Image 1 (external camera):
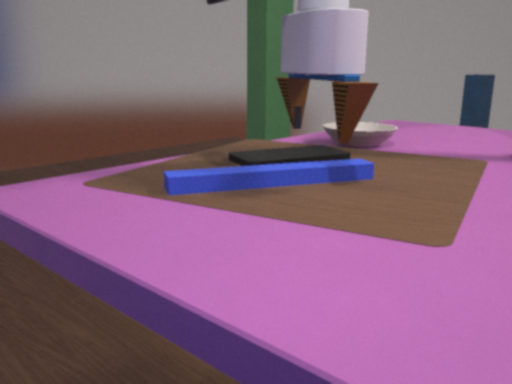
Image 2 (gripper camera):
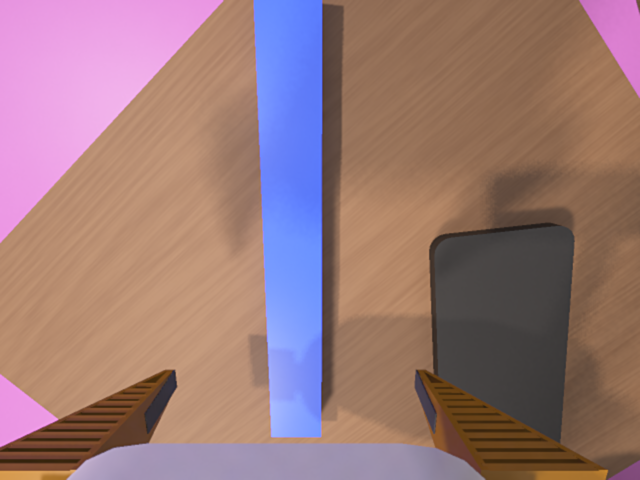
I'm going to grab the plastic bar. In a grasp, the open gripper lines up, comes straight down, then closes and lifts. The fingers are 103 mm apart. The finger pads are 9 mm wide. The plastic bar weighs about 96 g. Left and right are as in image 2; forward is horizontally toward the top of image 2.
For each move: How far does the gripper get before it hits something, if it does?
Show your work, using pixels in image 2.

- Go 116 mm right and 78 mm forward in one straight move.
Path of the gripper's tip: [295, 378] to [599, 198]
Height above the table: 48 mm to 48 mm
Nothing is in the way.
Answer: All the way
